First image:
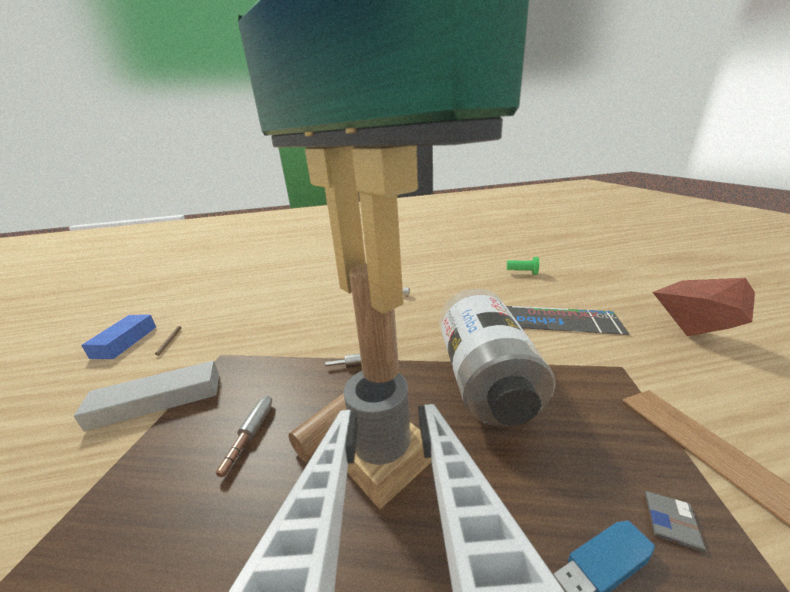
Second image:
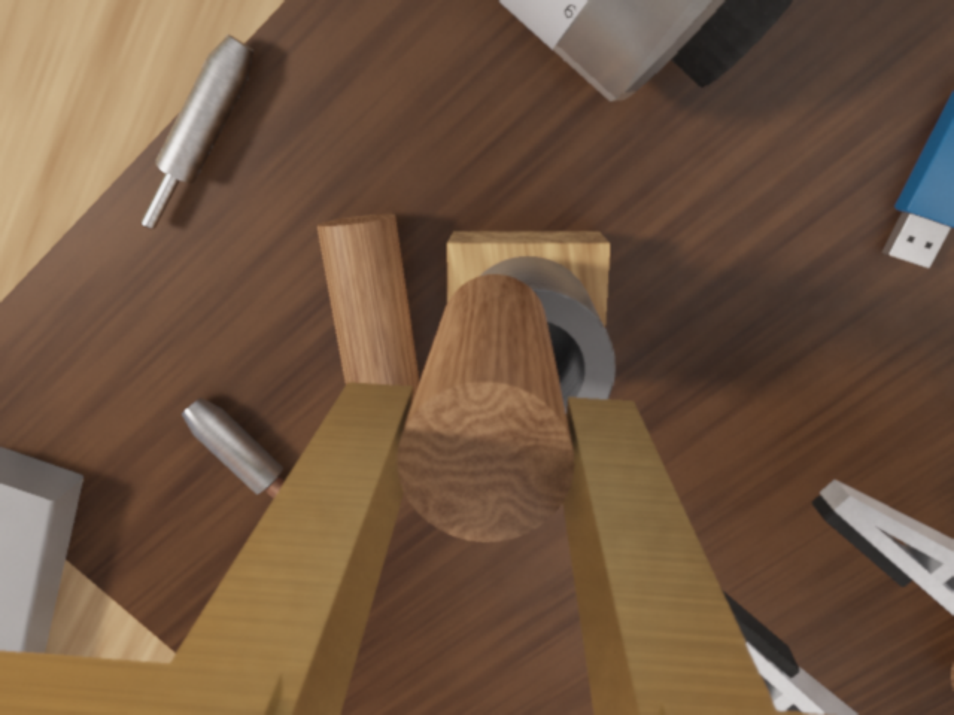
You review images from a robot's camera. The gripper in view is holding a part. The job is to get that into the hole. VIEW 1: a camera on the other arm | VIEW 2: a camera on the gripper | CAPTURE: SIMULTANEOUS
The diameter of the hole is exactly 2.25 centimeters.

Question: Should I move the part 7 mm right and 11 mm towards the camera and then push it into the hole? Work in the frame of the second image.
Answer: Not yet. That move goes the wrong way. Shift the part 7 mm right and 11 mm away from the camera. Then guide it straight in.
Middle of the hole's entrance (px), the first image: (375, 387)
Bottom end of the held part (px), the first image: (380, 370)
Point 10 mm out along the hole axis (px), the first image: (373, 373)
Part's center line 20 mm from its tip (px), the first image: (377, 341)
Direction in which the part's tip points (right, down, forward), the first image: [0.06, 0.89, 0.45]
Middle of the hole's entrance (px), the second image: (531, 371)
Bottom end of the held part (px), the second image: (494, 324)
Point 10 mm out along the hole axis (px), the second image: (533, 387)
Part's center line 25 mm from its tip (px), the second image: (491, 363)
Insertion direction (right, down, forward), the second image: [0.04, -0.31, 0.95]
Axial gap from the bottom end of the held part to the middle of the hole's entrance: 1 mm
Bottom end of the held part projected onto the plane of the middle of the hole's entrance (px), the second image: (494, 323)
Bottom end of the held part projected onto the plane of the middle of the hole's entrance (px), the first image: (381, 372)
